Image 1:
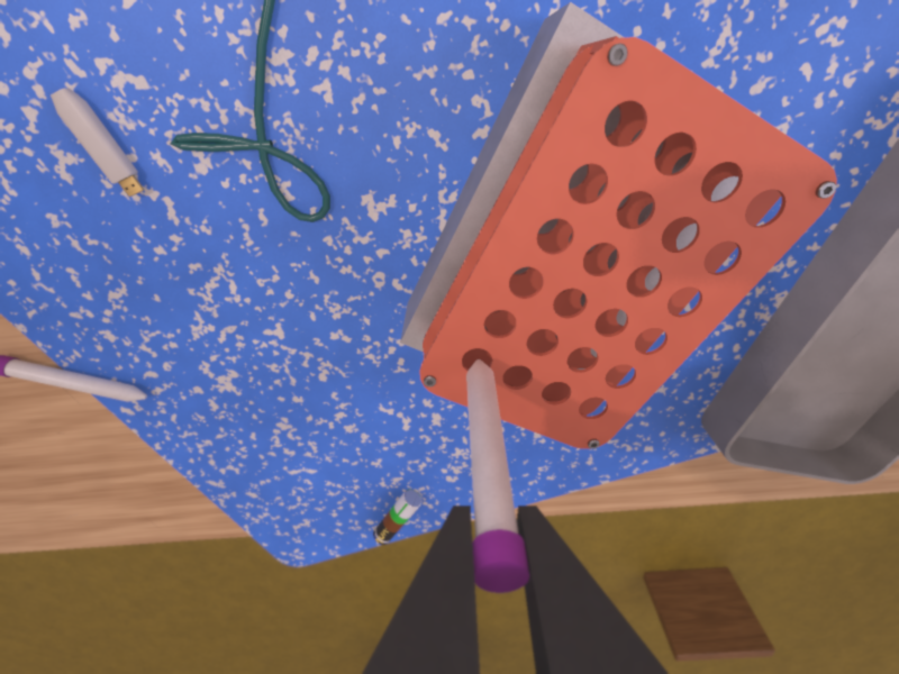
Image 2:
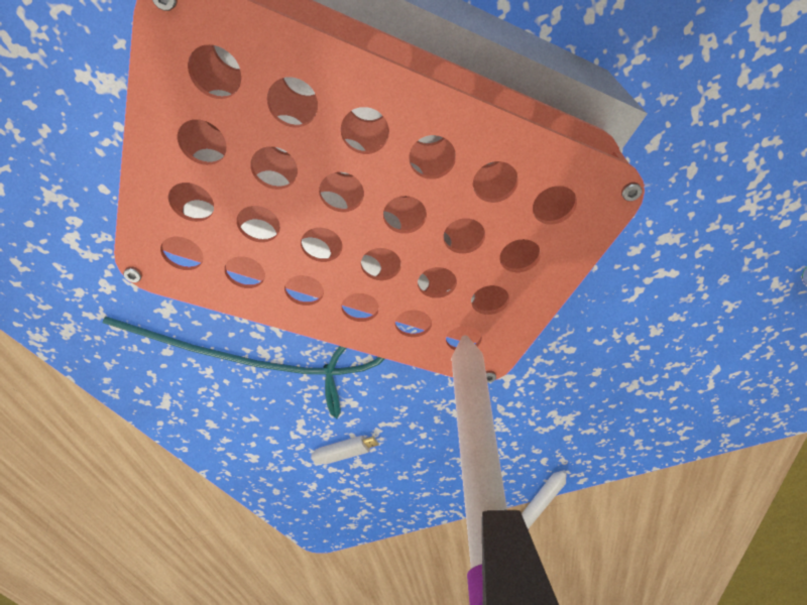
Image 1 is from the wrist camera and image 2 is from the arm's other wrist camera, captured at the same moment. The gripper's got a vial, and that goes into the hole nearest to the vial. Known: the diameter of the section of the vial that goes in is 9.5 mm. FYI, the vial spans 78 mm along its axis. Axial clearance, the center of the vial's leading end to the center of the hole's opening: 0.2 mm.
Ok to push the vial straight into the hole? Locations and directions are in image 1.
Yes. It's lined up and straight, so guide it straight in.
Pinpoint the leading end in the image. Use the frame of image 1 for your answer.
(478, 362)
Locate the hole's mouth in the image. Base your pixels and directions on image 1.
(477, 361)
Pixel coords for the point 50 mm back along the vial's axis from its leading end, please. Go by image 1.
(490, 470)
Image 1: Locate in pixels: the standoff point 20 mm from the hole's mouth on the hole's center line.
(480, 396)
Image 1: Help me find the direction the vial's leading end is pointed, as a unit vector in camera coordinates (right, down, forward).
[0.00, -0.51, 0.86]
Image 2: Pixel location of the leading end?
(464, 338)
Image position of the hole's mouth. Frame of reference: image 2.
(463, 339)
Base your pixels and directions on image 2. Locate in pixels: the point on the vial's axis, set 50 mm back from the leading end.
(483, 484)
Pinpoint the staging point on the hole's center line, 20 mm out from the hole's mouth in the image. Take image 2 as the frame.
(470, 388)
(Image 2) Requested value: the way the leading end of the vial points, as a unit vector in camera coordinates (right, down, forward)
[0.00, -0.65, 0.76]
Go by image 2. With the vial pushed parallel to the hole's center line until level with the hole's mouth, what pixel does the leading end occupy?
(464, 337)
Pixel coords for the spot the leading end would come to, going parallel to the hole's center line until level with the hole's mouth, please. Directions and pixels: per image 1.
(478, 361)
